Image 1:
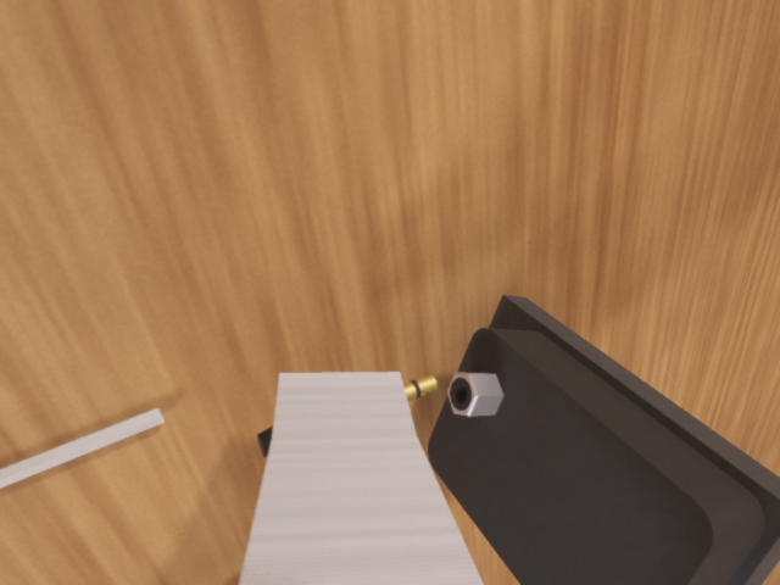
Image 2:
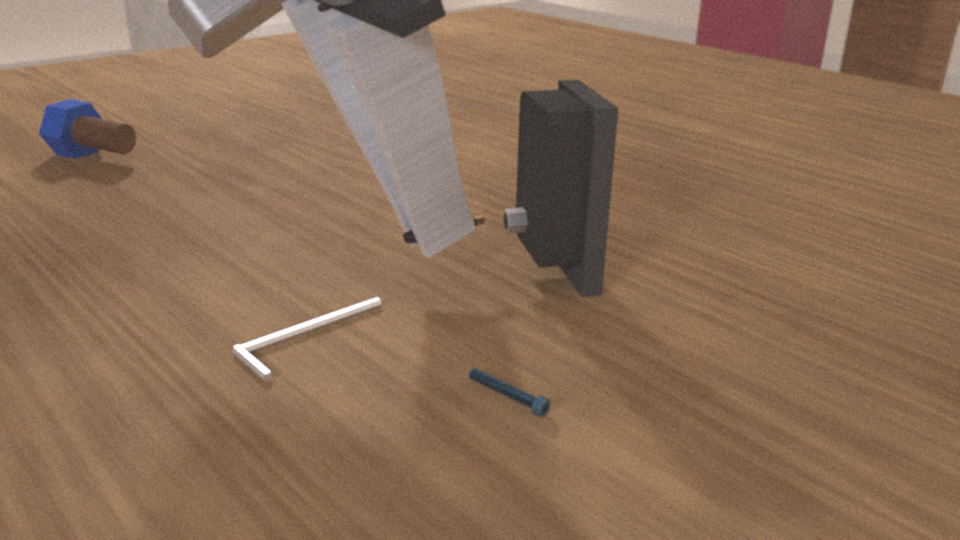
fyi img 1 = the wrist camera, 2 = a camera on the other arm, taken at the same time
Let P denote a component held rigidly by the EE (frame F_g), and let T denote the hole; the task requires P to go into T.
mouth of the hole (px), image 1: (460, 393)
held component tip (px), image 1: (434, 381)
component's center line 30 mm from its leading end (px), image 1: (292, 434)
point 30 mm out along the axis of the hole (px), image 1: (334, 396)
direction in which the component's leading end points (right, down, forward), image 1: [0.88, -0.25, 0.40]
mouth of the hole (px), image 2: (505, 221)
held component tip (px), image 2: (483, 219)
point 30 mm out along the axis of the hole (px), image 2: (431, 227)
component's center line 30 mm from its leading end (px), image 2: (419, 234)
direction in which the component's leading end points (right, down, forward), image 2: [0.82, -0.22, 0.53]
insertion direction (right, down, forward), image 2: [0.97, -0.09, 0.22]
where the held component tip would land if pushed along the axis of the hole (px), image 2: (503, 218)
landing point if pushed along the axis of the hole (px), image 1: (466, 381)
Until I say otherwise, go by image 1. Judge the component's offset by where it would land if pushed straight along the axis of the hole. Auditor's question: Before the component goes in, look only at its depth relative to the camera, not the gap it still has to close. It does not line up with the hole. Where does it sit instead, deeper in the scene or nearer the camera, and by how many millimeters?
Nearer the camera, 1.9 mm
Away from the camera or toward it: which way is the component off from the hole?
toward
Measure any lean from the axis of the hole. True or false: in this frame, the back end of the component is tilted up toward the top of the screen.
False
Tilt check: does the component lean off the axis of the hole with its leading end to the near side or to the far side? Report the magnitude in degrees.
near side, 12°
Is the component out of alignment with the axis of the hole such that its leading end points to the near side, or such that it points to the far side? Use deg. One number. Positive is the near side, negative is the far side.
12
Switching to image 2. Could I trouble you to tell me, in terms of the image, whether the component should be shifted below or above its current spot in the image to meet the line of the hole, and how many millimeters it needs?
Below, 1.3 mm
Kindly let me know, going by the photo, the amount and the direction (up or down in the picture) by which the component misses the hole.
Up, 1.3 mm
